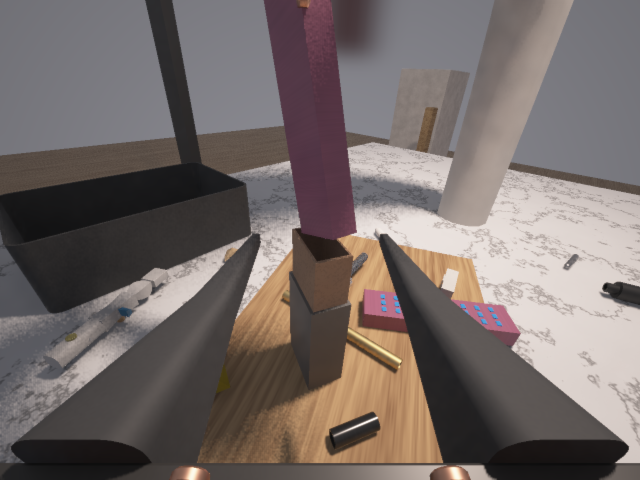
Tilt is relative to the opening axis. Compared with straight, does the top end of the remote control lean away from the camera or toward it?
away
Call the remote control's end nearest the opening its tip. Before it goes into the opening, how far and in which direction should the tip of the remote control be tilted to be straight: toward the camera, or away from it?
17° away from the camera
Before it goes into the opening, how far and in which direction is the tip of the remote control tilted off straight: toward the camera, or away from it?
17° toward the camera
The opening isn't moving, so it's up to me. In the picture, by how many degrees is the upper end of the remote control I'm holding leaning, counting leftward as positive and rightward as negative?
11°
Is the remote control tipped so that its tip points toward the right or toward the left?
Its tip points toward the right.
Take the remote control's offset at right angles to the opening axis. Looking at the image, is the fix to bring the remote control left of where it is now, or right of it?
The fix is to bring it left.
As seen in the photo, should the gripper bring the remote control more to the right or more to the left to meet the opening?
It should bring it more to the left.
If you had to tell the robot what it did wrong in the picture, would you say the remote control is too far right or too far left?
I'd say it's too far right.
